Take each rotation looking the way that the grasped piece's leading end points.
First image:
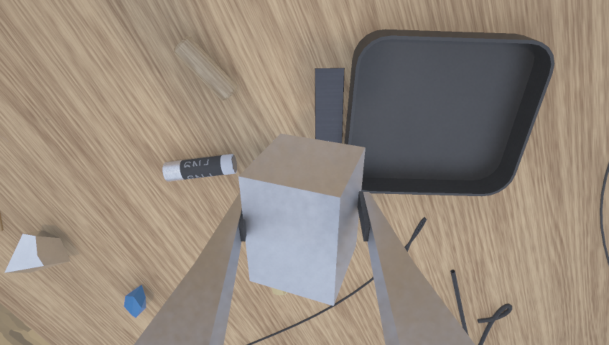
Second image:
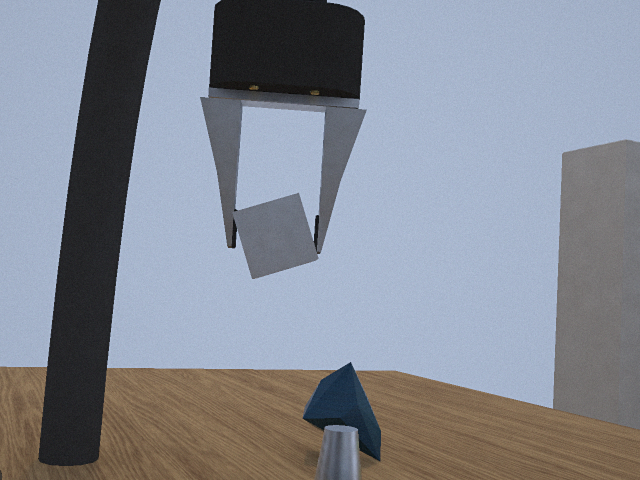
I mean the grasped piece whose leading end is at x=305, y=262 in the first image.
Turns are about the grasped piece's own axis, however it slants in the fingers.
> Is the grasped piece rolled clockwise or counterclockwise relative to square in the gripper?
clockwise
